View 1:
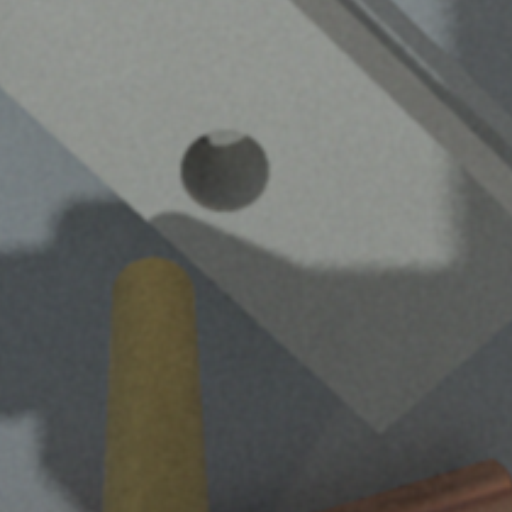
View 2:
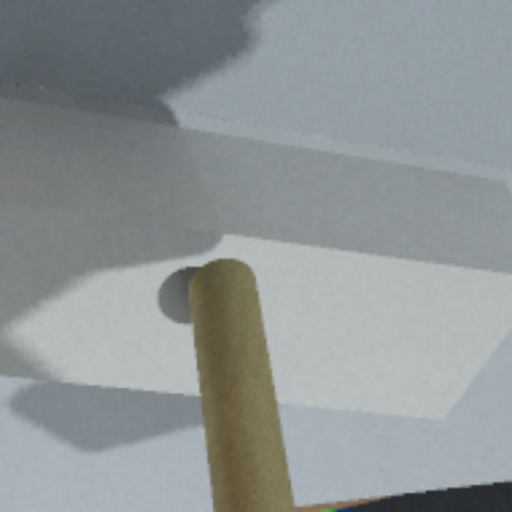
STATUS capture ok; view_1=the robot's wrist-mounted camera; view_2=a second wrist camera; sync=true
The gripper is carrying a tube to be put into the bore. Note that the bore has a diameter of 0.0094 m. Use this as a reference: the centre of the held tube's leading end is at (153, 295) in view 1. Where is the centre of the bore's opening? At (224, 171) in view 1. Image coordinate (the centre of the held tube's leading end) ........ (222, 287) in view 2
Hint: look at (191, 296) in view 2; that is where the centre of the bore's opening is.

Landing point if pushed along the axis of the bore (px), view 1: (154, 237)
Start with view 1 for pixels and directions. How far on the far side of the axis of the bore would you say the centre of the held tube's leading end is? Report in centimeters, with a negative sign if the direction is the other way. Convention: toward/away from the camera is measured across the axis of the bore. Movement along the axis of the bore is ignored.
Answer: +0.7
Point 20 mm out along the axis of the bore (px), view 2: (206, 405)
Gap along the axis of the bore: 1.1 cm
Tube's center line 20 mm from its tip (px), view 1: (154, 422)
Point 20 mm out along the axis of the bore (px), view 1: (233, 270)
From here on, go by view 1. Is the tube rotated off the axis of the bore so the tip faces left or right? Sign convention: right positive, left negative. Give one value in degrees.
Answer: -1
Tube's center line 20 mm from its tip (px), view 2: (240, 416)
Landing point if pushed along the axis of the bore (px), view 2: (212, 225)
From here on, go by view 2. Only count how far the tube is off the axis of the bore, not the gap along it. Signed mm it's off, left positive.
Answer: -4 mm
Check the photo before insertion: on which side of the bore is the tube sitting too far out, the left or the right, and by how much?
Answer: The right, 4 mm
